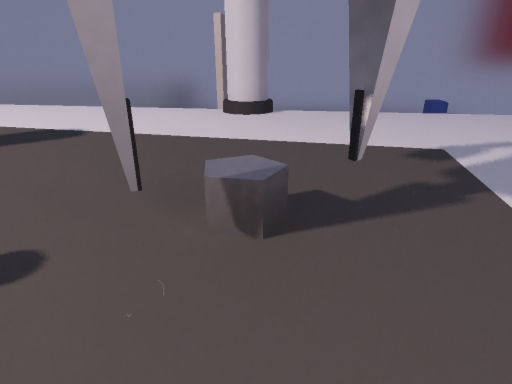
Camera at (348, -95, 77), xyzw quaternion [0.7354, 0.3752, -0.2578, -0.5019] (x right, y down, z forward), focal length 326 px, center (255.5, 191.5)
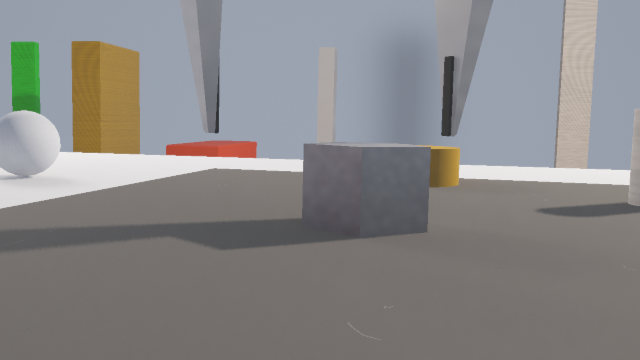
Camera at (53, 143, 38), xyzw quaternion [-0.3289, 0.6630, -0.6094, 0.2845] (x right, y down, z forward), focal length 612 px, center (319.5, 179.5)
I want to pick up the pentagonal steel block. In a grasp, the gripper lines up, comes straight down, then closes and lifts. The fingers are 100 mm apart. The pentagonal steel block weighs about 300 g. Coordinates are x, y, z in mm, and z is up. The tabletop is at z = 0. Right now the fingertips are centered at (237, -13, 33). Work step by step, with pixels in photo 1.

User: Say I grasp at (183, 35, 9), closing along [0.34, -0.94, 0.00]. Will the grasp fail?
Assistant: Open fingertips: (222, 196) and (303, 157)
Their height above the table: 9 mm
Way in: a finger hits the pentagonal steel block at (223, 161).
Answer: Yes
